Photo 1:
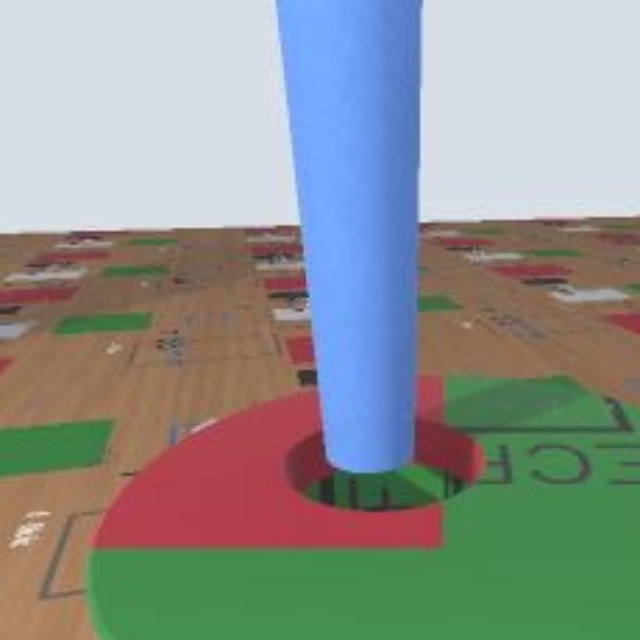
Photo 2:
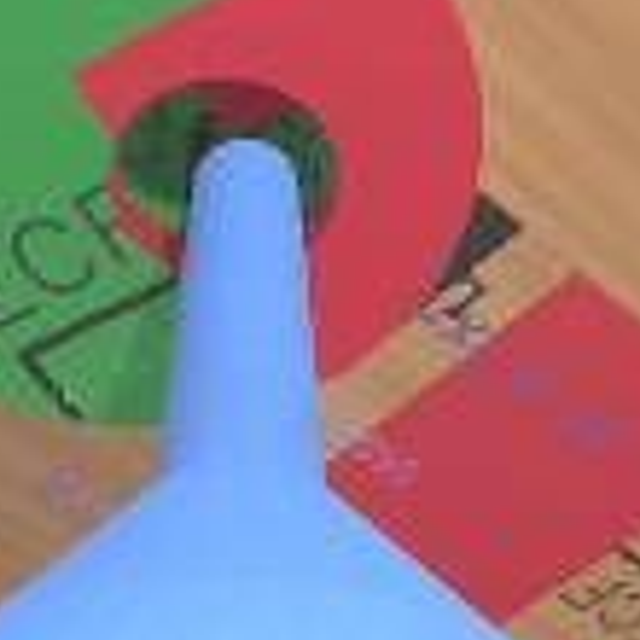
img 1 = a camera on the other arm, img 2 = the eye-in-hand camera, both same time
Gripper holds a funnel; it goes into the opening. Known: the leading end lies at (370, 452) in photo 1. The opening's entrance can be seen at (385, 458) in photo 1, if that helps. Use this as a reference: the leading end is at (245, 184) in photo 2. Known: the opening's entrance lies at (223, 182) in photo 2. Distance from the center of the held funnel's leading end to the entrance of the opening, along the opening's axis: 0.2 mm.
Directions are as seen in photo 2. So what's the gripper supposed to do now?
It's lined up and straight, so push it straight in.

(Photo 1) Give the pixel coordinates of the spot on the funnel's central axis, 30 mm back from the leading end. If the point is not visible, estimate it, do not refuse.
(353, 88)

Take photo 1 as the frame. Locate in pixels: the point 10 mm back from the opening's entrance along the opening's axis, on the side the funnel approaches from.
(380, 354)

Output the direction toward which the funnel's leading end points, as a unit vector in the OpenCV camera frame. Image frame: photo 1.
[-0.01, 0.90, 0.45]

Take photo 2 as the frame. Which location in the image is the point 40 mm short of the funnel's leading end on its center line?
(239, 566)

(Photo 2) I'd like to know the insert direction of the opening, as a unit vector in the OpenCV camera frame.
[0.01, -0.55, 0.83]

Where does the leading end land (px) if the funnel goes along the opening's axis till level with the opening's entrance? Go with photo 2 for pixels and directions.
(245, 183)

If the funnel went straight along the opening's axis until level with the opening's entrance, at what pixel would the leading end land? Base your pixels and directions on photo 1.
(370, 453)
